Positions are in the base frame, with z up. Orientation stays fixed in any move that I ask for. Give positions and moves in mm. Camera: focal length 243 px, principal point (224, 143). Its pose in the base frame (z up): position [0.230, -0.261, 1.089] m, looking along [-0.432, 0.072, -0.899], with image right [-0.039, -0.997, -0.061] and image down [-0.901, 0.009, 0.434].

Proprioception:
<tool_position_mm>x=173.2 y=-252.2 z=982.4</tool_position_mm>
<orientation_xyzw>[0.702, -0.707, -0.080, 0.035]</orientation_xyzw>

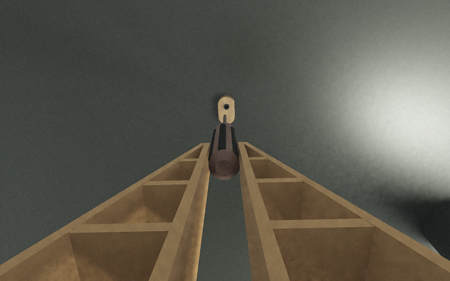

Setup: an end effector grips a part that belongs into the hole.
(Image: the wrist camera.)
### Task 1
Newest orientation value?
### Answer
[0.702, -0.707, -0.080, 0.035]
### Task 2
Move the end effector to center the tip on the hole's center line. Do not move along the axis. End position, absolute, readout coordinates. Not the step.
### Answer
x=173.3 y=-252.2 z=982.4
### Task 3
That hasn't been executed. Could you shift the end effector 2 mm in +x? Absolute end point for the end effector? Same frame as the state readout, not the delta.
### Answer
x=175.2 y=-252.2 z=982.4
